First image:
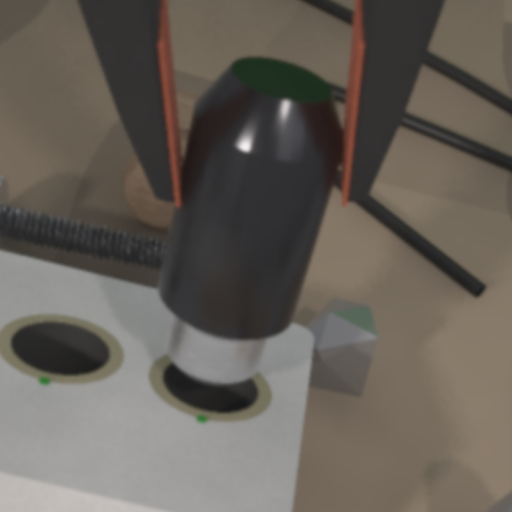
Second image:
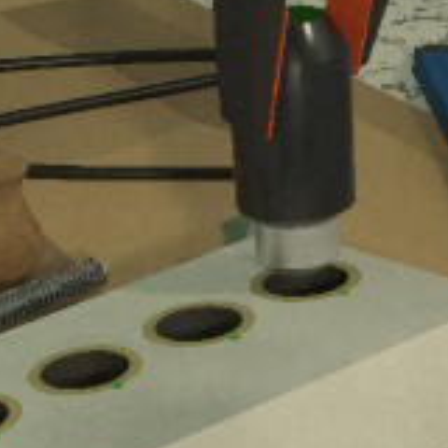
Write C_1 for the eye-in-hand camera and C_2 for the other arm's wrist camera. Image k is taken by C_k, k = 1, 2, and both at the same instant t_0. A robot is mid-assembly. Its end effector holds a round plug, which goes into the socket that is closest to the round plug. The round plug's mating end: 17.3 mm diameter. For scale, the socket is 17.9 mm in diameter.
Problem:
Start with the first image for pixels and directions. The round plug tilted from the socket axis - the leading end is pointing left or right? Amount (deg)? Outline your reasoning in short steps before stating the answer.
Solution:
Leading end at (210,364)
50 mm back along its center line: (277,96)
If it were straight, that would be at (271,89)
The difference has a component of 7.4 px right
At about 6.65 px/mm, that's 7.4 / 6.65 = 1.1 mm
Its rear end leans asin(1.1 / 50) = 1° that way, so its leading end points left
Answer: Left, 1°
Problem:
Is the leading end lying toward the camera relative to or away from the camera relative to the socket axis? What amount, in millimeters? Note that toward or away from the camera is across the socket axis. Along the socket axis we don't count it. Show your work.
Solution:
The first image: leading end at (210,364), socket at (210,384)
The second image: leading end at (298,264), socket at (305,280)
Let g be the gap along the axis, d the offset away from the first image's camera, and s the offset to the right in the first image
s ≈ -0.9 mm
In the first image it looks 3.4 mm out along the axis: 0.84 g + 0.54 d = 3.4
In the second image it looks -1.0 mm across the axis (right is positive): -0.64 d + 0.77 s = -1.0
Solving: g = 3.7 mm, d = 0.5 mm
Answer: Away, 0.5 mm
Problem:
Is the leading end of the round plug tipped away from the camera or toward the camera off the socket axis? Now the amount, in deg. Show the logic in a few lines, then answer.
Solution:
Leading end at (210,364)
50 mm back along its center line: (277,96)
If it were straight, that would be at (271,89)
The difference has a component of 5.1 px toward the camera
At about 2.19 px/mm, that's 5.1 / 2.19 = 2.3 mm
Its rear end leans asin(2.3 / 50) = 3° that way, so its leading end points away from the camera
Answer: Away, 3°
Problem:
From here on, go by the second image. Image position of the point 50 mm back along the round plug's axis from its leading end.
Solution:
(286,29)
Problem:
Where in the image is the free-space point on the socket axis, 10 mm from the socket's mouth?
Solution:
(300,235)
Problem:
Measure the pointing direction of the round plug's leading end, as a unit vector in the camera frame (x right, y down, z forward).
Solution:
[0.14, 0.91, 0.40]
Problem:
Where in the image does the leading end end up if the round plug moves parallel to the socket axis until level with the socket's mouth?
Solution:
(300,281)
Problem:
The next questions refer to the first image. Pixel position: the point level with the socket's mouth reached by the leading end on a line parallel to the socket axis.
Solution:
(206,381)
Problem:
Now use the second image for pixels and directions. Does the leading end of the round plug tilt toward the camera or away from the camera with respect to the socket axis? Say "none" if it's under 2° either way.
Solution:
none
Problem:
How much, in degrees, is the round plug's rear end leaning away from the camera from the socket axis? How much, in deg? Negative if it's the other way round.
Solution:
-1
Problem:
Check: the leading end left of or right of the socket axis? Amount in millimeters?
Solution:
Left, 1.0 mm
